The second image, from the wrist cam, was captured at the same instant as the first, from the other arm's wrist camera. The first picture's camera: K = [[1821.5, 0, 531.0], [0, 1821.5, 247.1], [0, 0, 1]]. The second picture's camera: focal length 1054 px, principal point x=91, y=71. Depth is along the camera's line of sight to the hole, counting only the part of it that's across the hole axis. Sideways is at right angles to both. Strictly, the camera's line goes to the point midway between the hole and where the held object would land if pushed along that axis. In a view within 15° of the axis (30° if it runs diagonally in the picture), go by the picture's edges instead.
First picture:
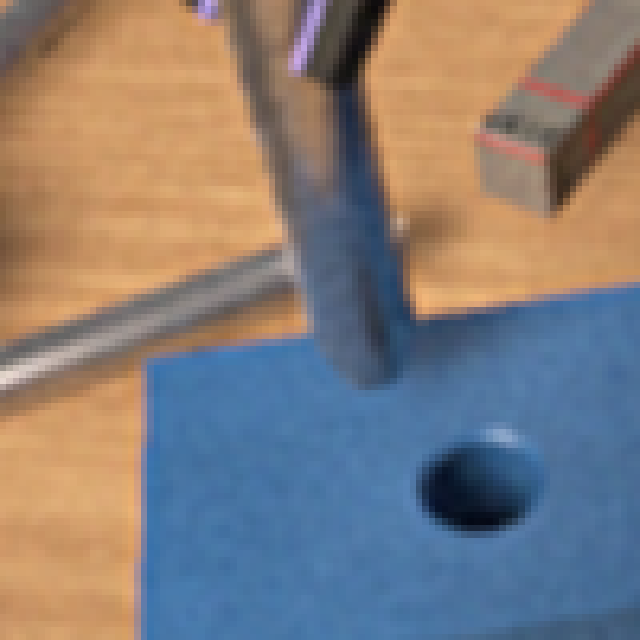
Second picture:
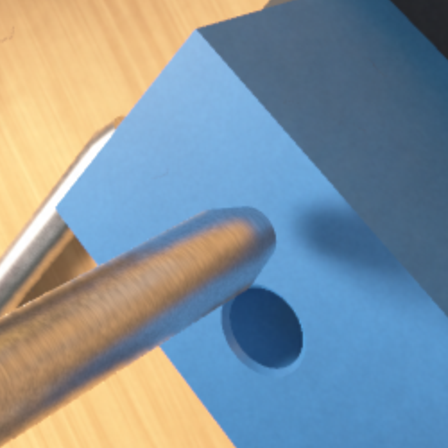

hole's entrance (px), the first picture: x=482, y=480
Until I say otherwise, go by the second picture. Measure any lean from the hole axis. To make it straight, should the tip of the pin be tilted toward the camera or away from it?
The tip should be tilted 3° away from the camera.
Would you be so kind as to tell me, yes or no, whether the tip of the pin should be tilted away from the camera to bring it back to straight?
Yes
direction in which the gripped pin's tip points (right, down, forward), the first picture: [0.09, 0.66, 0.74]
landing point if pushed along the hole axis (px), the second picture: x=273, y=221
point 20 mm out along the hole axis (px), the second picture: x=189, y=382
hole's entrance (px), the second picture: x=262, y=330
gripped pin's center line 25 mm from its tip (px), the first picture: x=338, y=223
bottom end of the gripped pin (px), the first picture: x=373, y=361
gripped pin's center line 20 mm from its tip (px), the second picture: x=168, y=282
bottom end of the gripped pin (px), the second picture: x=251, y=234
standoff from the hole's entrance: 6.3 mm
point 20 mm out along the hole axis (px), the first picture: x=462, y=370
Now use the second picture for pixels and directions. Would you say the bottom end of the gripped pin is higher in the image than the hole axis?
yes
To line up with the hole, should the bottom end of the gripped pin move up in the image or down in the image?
down
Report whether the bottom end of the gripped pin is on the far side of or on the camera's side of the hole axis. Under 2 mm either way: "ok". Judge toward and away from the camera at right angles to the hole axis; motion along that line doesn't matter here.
camera's side
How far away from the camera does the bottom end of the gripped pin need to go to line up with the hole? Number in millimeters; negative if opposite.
14.0
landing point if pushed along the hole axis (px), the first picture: x=380, y=395
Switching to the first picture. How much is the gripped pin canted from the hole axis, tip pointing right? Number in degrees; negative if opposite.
1
